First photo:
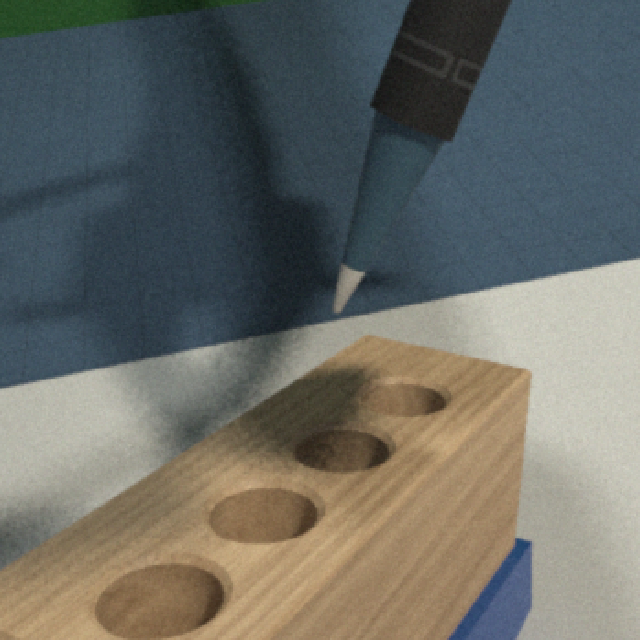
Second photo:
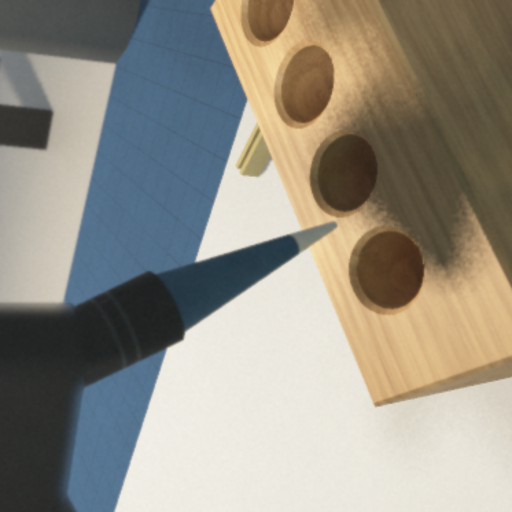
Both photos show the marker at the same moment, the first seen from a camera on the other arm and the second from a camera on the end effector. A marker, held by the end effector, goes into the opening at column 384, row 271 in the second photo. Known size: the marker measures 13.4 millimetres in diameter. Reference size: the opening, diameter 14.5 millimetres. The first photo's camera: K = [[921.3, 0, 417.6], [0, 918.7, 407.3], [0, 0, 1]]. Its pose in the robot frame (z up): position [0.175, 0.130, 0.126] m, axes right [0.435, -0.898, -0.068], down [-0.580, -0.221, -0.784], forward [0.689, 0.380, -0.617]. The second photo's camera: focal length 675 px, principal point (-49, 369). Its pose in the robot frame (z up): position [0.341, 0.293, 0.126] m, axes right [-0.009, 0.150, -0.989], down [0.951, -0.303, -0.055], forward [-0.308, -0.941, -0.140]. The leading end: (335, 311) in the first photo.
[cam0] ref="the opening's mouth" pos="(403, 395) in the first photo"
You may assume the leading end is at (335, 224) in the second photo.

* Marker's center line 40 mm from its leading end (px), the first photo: (432, 69)
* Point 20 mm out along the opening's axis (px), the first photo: (407, 284)
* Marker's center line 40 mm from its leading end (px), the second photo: (120, 327)
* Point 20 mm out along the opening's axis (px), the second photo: (291, 286)
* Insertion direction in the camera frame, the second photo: [0.96, -0.17, 0.21]
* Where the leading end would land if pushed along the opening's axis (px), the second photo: (410, 213)
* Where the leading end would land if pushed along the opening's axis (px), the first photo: (336, 397)
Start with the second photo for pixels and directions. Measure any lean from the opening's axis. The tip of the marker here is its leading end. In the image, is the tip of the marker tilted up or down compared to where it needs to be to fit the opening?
up
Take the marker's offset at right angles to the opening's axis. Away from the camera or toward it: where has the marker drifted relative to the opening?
Toward it
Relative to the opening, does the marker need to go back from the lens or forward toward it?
Back from the lens, 6.6 mm.
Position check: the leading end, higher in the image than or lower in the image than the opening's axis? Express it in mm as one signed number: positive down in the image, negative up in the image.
-9.5
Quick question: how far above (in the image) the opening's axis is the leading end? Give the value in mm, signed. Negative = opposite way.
+9.5
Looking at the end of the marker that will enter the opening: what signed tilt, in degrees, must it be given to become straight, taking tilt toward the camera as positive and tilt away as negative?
-12.7°
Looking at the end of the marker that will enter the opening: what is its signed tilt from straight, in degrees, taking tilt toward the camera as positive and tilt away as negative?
12.7°
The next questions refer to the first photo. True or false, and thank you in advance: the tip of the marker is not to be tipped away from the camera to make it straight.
False
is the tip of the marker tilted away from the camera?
no
